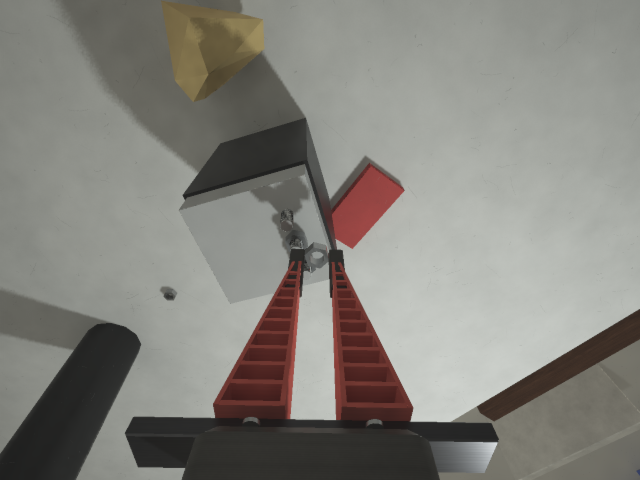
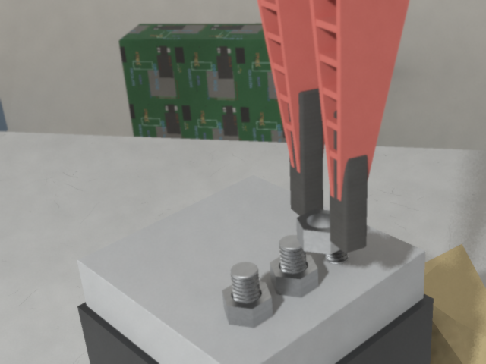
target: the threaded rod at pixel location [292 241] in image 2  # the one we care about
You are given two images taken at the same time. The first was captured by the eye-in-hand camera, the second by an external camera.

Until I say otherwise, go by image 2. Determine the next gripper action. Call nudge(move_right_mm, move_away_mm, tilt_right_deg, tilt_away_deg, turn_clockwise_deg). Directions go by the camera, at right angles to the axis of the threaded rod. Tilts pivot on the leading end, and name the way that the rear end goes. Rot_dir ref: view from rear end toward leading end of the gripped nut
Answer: nudge(-8.6, 9.6, -1, -4, 0)
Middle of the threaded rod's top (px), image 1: (296, 251)
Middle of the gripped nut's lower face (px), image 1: (317, 252)
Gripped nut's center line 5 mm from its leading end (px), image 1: (316, 256)
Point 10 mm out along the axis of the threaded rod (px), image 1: (295, 261)
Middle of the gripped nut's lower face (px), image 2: (322, 242)
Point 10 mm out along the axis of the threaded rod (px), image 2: (290, 212)
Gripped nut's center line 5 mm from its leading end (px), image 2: (322, 226)
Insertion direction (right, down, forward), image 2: [0.08, 0.88, 0.46]
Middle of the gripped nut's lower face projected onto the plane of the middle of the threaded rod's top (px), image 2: (323, 258)
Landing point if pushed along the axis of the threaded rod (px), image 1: (316, 247)

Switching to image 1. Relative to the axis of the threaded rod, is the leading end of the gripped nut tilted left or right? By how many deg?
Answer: Right, 3°
